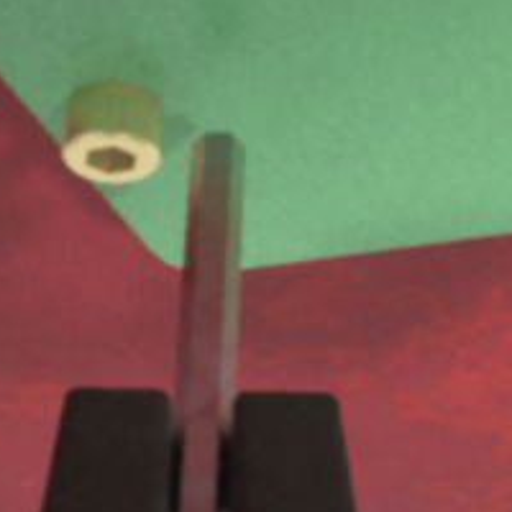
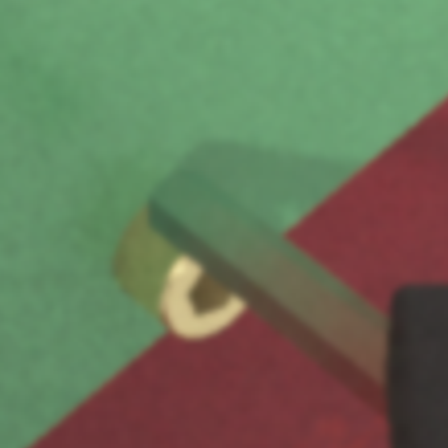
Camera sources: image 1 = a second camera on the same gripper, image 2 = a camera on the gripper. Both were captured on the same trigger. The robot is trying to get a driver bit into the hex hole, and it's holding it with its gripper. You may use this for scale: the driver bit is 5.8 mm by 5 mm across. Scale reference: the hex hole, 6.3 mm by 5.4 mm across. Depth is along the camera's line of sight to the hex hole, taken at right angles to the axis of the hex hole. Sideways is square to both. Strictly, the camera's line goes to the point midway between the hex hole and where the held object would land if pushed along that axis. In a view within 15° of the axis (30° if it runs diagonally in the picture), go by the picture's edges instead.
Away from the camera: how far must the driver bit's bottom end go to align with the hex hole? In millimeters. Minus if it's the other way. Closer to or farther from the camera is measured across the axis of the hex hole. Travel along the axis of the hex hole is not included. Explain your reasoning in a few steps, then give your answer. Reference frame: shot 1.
Shot 1: leading end at [218, 142], hex hole at [111, 160]
Shot 2: leading end at [170, 196], hex hole at [216, 285]
Let g be the gap along the axis, d the offset away from shot 1's camera, and s the offset to the right in shot 1
s ≈ 11.4 mm
In shot 1 it looks -2.7 mm out along the axis: 0.86 g + 0.5 d - 0.02 s = -2.7
In shot 2 it looks -3.1 mm across the axis (down is positive): -0.77 d - 0.63 s = -3.1
Solving: g = 0.2 mm, d = -5.3 mm
Final answer: 5.3
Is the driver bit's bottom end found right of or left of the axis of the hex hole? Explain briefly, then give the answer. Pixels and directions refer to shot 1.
Leading end at [218, 142], hex hole at [111, 160]
Gap along the axis ≈ 0.2 mm
Pushed straight in, it lands at [218, 140]
Its miss has a component of 106.5 px right
Scale that way ≈ 9.32 px/mm
Offset = 106.5 / 9.32 = 11.4 mm
Final answer: right
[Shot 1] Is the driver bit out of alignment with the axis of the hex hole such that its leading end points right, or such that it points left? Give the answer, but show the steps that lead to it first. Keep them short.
Leading end at [218, 142]
30 mm back along its center line: [202, 421]
If it were straight, that would be at [211, 419]
The difference has a component of 8.7 px left
At about 10.76 px/mm, that's 8.7 / 10.76 = 0.8 mm
Its back end leans asin(0.8 / 30) = 2° that way, so its leading end points right
Final answer: right
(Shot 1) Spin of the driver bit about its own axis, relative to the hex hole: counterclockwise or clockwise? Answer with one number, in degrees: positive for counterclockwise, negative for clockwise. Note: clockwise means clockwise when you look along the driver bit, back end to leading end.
-20
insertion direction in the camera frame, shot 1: [0.02, -0.82, 0.57]
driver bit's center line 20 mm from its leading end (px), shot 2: [343, 333]
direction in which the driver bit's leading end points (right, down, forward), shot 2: [-0.63, -0.51, 0.58]
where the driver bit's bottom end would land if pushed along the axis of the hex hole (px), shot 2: [168, 194]
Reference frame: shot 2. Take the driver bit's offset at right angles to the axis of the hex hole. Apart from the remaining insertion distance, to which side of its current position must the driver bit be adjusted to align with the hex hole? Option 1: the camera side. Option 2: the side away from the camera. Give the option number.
2
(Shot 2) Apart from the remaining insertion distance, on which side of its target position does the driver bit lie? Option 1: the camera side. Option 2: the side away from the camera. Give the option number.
1
